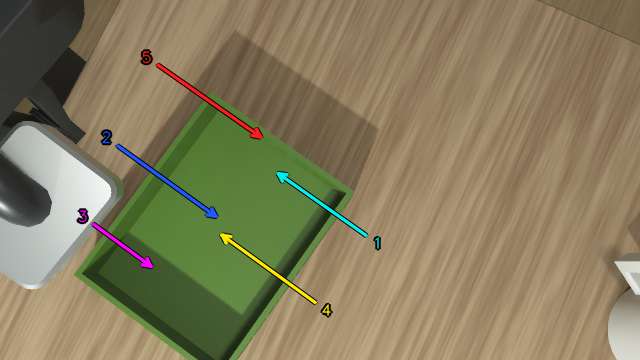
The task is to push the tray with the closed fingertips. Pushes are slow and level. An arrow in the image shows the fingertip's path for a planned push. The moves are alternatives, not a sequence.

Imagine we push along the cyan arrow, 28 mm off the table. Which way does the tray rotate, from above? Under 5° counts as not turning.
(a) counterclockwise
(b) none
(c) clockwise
a

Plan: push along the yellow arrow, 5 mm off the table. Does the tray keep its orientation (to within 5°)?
Yes
